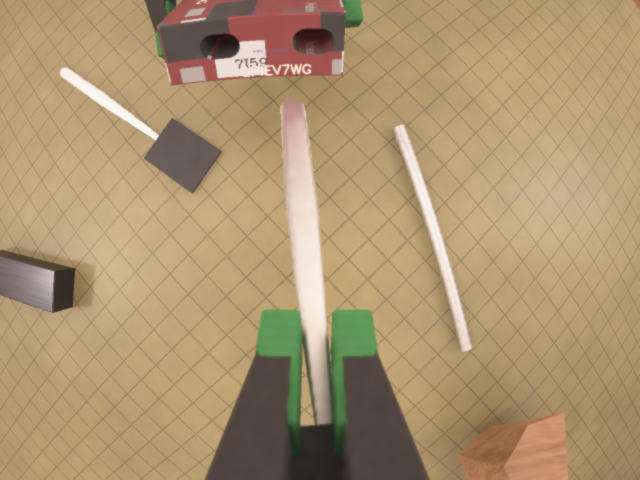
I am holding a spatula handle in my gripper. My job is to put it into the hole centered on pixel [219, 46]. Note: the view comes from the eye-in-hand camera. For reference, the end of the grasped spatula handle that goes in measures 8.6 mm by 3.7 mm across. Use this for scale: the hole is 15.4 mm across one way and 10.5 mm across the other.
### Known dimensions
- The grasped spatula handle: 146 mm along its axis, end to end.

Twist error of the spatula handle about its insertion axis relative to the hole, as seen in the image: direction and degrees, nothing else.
clockwise 6°
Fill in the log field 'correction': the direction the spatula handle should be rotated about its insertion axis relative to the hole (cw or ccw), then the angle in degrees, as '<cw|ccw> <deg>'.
ccw 6
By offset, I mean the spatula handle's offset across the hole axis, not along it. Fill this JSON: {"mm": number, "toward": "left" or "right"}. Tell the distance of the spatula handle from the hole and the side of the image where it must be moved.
{"mm": 30.6, "toward": "left"}
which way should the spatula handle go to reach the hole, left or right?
left
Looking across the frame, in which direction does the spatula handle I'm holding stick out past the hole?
To the right.
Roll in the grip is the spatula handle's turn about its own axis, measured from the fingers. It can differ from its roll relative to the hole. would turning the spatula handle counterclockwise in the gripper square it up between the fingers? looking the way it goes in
yes
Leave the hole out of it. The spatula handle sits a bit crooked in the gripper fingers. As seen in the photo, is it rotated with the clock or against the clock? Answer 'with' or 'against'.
with
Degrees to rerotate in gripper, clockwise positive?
-6°
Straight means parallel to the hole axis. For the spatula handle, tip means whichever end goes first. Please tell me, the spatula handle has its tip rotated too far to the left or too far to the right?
Too far to the left.
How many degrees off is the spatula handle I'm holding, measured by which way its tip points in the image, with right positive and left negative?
-4°
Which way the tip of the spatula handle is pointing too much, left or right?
It points too much to the left.
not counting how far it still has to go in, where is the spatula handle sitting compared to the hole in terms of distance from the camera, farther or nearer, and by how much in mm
farther, 9.5 mm
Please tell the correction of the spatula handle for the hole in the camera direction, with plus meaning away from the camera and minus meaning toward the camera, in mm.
-9.5 mm
